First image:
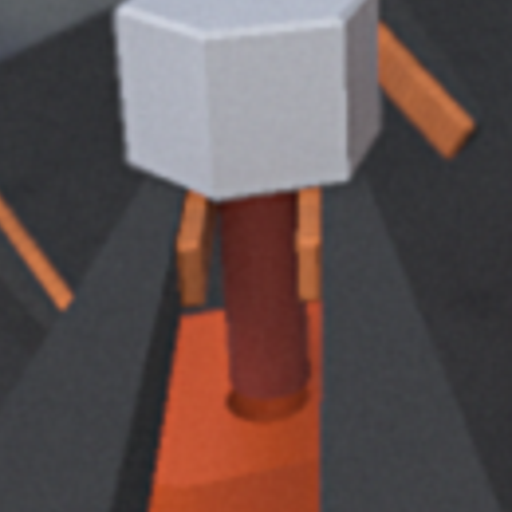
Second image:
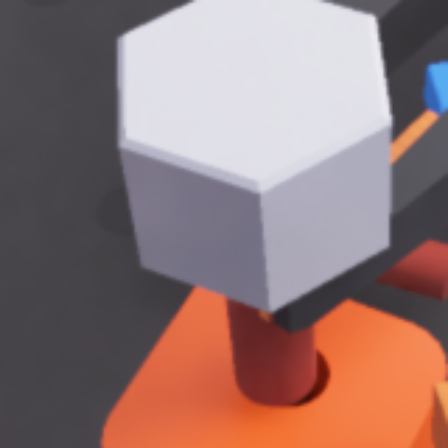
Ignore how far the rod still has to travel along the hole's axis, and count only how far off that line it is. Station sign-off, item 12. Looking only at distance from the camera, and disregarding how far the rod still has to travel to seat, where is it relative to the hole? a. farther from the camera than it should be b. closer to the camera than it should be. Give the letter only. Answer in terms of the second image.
b

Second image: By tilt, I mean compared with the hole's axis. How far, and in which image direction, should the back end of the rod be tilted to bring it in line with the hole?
2° to the right

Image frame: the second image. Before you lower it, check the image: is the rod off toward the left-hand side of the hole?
Yes

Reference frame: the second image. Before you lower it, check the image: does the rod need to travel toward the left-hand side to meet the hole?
No
